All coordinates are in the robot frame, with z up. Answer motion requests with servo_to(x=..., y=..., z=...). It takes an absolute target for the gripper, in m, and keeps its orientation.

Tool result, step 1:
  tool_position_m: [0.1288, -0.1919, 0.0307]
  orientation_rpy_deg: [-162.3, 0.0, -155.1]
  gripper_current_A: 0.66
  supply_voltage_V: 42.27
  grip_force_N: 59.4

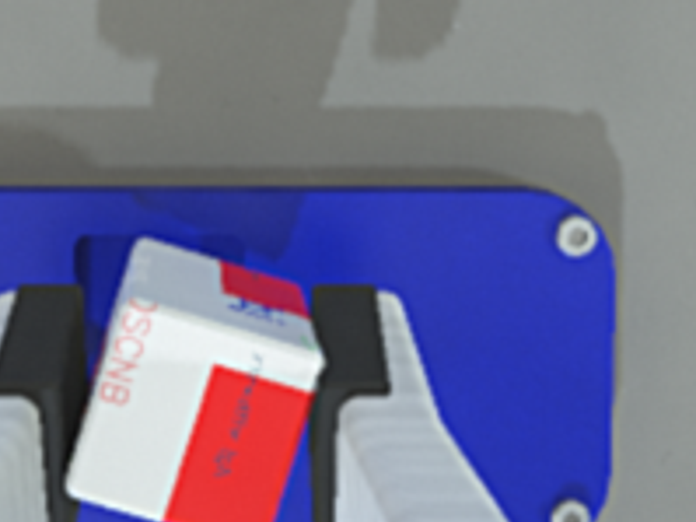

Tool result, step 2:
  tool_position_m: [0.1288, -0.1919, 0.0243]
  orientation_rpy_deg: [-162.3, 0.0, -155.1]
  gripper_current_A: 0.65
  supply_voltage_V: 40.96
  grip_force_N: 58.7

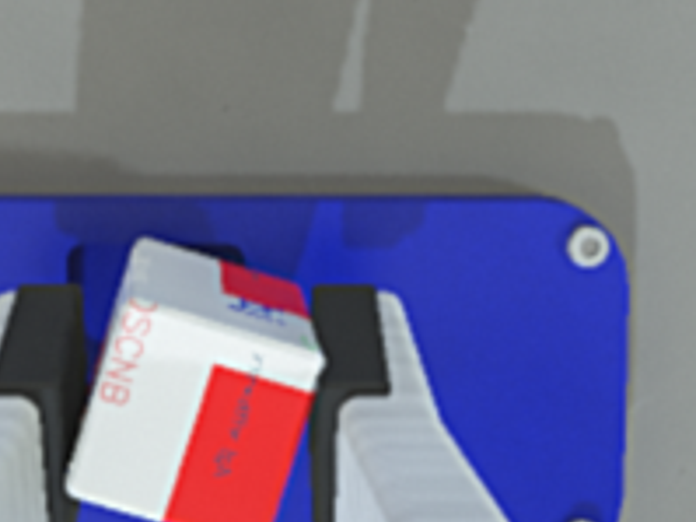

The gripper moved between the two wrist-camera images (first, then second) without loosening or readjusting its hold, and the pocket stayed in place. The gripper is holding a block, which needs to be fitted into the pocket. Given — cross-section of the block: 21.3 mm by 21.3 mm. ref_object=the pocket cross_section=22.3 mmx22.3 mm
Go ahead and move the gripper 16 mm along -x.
servo_to(x=0.1128, y=-0.1919, z=0.0243)
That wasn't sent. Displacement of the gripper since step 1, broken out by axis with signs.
[0.0000, 0.0000, -0.0064]
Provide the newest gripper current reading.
0.65 A
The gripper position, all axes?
[0.1288, -0.1919, 0.0243]
